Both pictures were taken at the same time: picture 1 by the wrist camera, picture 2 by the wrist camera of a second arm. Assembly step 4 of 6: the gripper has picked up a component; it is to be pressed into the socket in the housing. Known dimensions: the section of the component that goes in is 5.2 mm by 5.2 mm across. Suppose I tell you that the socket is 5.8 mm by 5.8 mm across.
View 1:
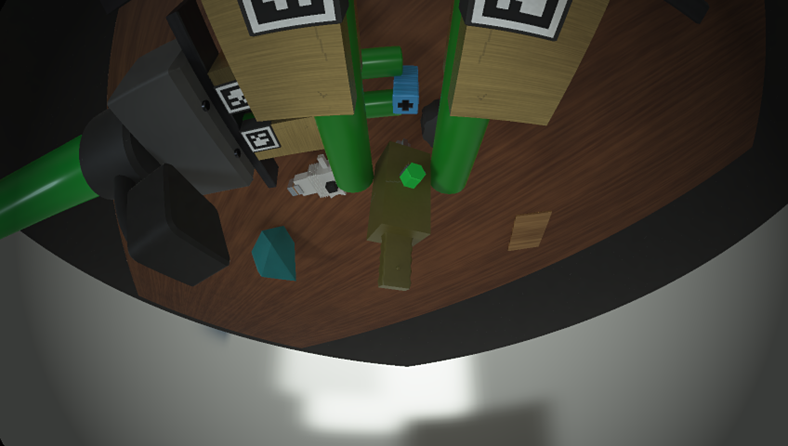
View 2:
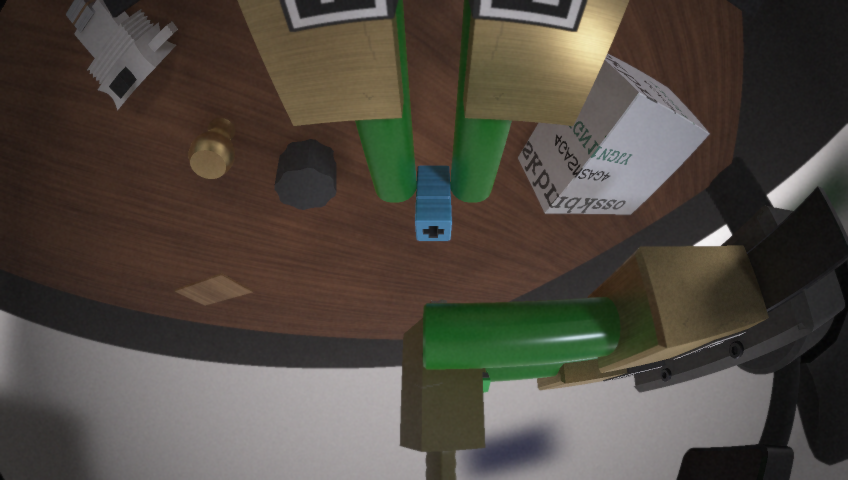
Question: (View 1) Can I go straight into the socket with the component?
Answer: No. Turn the component 23 deg counterclockwise, as seen from its rear end. Move the component 0.7 mm right and 1.6 mm away from the camera. Then push it straight in.

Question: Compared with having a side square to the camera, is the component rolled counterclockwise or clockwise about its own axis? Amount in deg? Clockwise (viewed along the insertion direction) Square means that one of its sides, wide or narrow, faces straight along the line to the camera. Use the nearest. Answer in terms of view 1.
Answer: Clockwise, 21 deg

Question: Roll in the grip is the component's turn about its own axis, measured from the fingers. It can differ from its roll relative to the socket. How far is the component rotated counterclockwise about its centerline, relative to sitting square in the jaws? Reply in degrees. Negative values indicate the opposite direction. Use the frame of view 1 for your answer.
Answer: -23

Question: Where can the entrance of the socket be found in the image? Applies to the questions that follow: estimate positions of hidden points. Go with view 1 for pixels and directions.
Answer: [405, 105]

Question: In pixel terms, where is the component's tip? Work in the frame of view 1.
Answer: [403, 143]

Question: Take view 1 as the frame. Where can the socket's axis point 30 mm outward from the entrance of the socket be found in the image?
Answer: [404, 161]

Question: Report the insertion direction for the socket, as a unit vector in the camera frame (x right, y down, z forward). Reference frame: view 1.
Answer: [0.02, -0.91, 0.41]

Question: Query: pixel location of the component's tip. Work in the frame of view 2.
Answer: [439, 303]

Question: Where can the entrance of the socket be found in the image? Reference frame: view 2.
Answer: [433, 231]

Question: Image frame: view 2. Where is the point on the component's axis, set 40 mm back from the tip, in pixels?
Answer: [440, 461]

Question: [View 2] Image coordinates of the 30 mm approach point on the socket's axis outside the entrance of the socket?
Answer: [433, 330]

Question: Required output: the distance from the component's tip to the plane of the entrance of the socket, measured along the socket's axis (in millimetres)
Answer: 22.7 mm

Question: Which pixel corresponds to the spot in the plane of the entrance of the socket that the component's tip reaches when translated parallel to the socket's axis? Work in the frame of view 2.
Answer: [438, 230]

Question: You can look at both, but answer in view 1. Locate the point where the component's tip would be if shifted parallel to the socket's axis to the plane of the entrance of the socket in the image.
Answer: [403, 102]
